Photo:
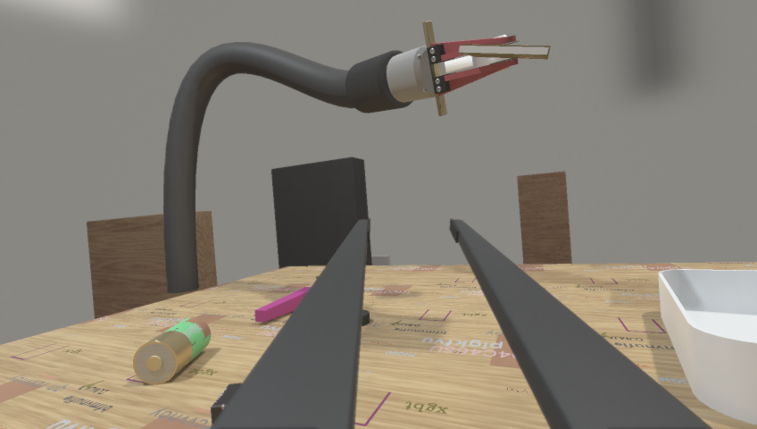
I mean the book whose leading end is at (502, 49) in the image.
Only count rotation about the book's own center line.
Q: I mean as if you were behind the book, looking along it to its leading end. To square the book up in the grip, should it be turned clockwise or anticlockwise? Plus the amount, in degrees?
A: 16 deg clockwise

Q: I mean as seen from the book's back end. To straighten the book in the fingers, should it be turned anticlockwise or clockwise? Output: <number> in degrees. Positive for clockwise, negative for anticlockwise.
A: +16
